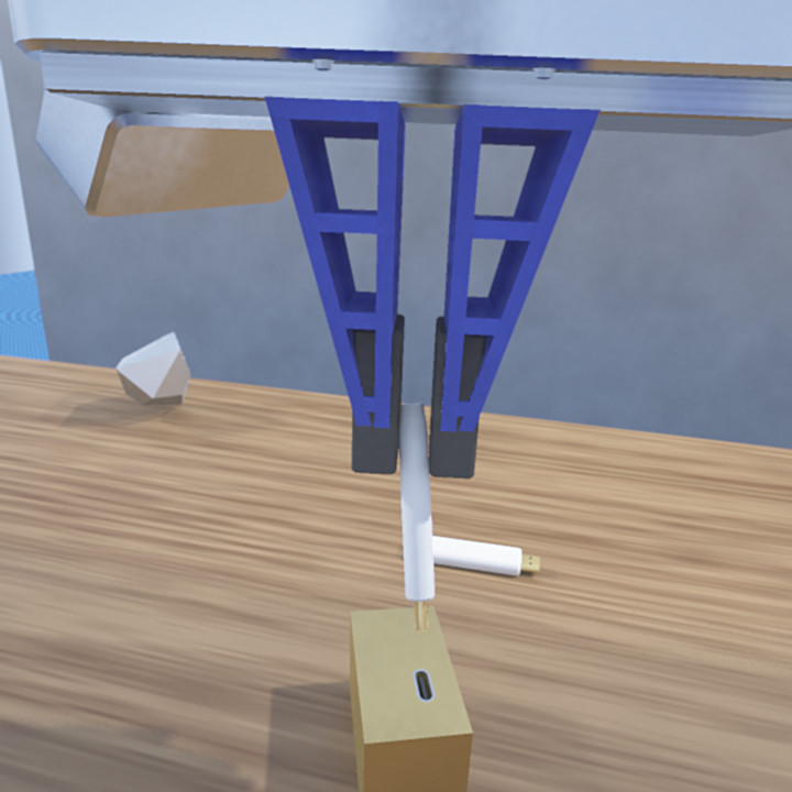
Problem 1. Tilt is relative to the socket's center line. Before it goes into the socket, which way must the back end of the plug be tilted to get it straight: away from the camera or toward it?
The back end must be tilted 18° toward the camera.
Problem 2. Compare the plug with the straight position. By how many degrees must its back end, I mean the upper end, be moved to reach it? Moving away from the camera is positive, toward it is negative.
-18°
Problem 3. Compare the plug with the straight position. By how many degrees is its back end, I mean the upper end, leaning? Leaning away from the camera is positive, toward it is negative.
+18°
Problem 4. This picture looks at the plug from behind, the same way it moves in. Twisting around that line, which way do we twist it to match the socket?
Counterclockwise.
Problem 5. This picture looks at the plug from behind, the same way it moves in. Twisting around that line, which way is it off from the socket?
Clockwise.
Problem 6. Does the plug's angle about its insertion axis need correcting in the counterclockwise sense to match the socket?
Yes.
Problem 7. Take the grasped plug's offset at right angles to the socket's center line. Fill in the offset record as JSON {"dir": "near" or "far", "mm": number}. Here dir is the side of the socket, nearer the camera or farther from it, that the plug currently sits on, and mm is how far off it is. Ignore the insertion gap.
{"dir": "near", "mm": 4}
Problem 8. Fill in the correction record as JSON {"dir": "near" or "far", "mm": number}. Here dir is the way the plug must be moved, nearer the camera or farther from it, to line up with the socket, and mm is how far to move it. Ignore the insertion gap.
{"dir": "far", "mm": 4}
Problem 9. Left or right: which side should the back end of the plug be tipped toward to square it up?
Right
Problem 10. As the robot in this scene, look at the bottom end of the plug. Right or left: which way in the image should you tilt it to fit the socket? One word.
left
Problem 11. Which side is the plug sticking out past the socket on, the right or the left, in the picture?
left
